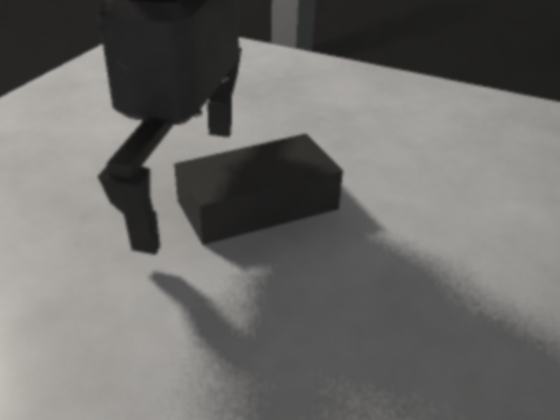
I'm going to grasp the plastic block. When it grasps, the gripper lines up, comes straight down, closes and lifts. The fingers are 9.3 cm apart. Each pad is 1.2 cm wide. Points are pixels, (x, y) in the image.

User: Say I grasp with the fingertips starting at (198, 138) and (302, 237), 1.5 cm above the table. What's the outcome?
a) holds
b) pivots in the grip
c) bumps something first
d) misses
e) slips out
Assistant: a
